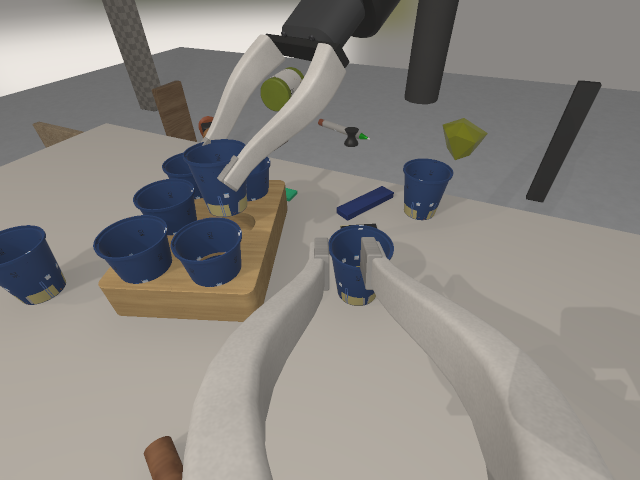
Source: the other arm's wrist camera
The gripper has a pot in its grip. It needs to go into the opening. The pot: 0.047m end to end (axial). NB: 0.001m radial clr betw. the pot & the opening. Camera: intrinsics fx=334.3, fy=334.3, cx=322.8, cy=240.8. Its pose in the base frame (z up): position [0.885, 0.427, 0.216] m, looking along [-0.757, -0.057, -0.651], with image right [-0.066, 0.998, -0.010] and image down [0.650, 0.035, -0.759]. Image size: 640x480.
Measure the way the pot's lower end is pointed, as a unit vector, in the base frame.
[0.05, 0.02, -1.00]

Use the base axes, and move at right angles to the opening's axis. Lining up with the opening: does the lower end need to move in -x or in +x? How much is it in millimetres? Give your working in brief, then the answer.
Move right ≈ 2.4 mm, along [-0.39, 0.92, 0.00]
Move away from the camera ≈ -4.9 mm, along [-0.92, -0.39, 0.00]
x: 2.4 × -0.39 + -4.9 × -0.92 = 3.6 mm
Final answer: 3.6 mm +x

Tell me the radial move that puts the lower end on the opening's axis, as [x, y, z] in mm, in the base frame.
[3.6, 4.1, 0.0]

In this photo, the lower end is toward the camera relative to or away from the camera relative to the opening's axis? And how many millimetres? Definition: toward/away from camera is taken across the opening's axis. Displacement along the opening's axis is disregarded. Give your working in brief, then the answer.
Lower end at [228, 206], opening at [235, 224]
Gap along the axis ≈ 15.1 mm
Pushed straight in, it lands at [231, 221]
Its miss has a component of 3.5 px away from the camera
Scale that way ≈ 0.7 px/mm
Offset = 3.5 / 0.7 = 5.0 mm
Final answer: 5.0 mm away

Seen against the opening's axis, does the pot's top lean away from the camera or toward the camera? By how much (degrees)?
3° away

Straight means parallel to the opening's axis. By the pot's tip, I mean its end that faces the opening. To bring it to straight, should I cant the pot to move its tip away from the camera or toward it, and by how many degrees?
Tip away from the camera, 3°

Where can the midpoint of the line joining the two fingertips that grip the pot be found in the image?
[212, 173]

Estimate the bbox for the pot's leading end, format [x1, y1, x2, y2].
[208, 196, 247, 216]

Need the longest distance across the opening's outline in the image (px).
41

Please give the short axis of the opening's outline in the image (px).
23

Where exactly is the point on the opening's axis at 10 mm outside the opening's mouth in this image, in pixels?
[233, 214]

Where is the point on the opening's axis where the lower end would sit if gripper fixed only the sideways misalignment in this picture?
[231, 209]
